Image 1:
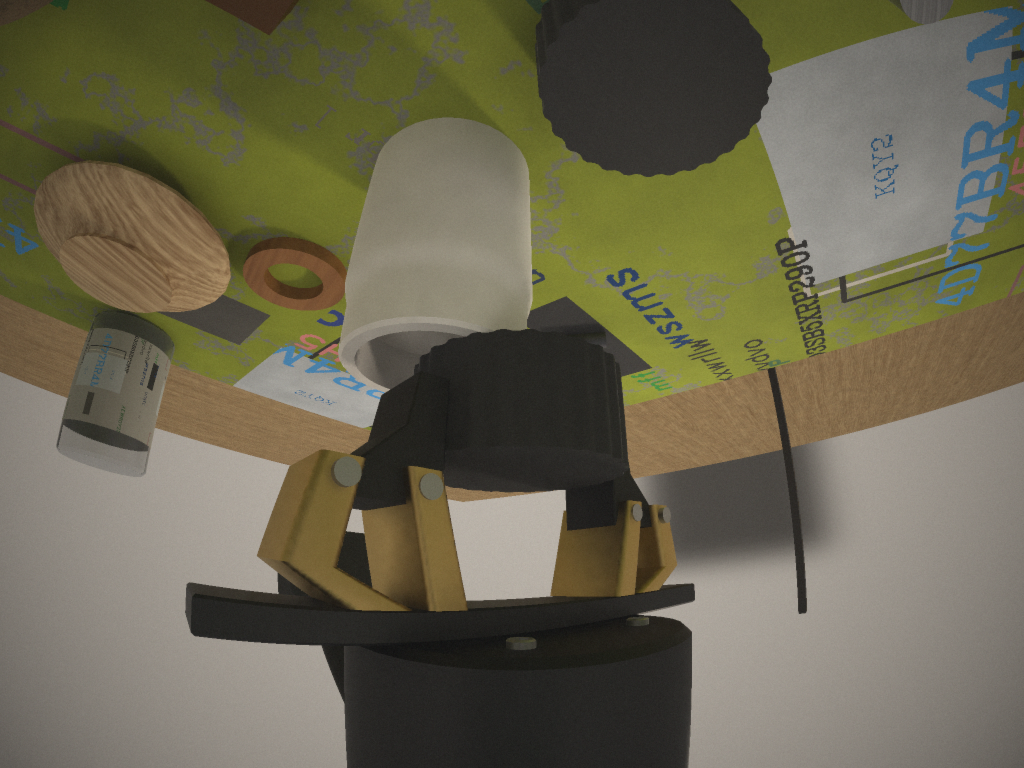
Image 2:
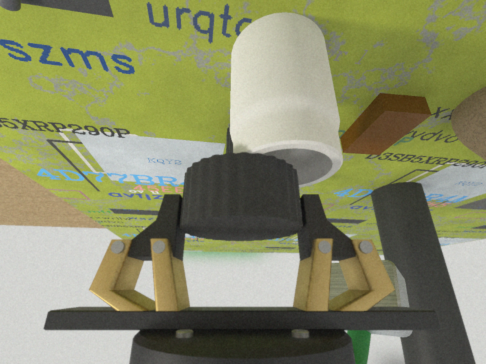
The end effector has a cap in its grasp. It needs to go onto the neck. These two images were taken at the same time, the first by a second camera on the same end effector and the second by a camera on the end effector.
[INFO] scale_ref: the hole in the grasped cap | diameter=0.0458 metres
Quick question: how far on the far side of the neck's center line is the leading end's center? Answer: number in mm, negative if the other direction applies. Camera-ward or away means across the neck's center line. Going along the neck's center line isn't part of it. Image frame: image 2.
+7.0
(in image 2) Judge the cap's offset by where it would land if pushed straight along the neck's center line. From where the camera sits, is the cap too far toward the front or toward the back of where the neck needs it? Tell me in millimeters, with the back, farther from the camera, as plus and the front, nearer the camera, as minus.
+7.0 mm
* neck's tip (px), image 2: x=286, y=170
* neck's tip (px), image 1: x=431, y=369
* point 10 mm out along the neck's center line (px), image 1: x=429, y=409
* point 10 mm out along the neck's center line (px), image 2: x=288, y=192
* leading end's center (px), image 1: x=517, y=379
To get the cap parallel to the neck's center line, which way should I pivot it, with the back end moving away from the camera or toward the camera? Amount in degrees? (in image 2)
0.0 degrees
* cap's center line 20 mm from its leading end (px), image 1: x=517, y=459
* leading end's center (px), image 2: x=241, y=179
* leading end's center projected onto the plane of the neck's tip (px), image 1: x=517, y=379
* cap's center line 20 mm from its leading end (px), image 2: x=241, y=222
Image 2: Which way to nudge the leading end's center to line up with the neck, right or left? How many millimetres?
right, 19.8 mm
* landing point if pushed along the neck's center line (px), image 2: x=241, y=179
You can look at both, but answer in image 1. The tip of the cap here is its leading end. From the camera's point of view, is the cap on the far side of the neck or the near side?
The far side
